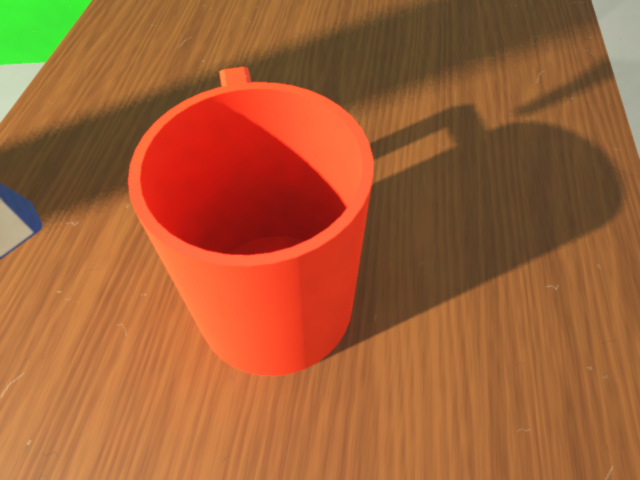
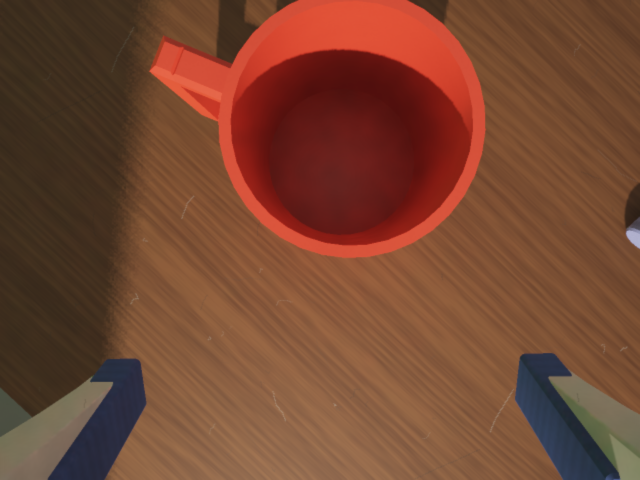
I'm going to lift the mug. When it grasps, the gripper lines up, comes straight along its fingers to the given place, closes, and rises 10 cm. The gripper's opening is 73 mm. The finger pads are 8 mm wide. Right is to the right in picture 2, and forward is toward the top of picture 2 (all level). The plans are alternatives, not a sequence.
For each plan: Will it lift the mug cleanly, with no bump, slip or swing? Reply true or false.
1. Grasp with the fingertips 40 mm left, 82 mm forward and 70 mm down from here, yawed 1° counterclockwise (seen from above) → true
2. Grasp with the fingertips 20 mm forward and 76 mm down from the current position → false
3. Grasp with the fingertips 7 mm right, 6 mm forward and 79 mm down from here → false
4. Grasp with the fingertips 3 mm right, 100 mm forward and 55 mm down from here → false
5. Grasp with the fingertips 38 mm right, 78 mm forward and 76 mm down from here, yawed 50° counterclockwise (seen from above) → true
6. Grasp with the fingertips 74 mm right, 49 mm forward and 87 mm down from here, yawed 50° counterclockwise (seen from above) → false
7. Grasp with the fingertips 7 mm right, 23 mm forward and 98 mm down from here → false
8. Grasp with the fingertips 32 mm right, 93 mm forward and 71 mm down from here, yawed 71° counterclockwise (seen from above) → true
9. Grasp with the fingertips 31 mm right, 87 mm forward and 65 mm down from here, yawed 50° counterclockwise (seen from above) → true
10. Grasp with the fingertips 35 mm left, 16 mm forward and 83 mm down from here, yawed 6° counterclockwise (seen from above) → false
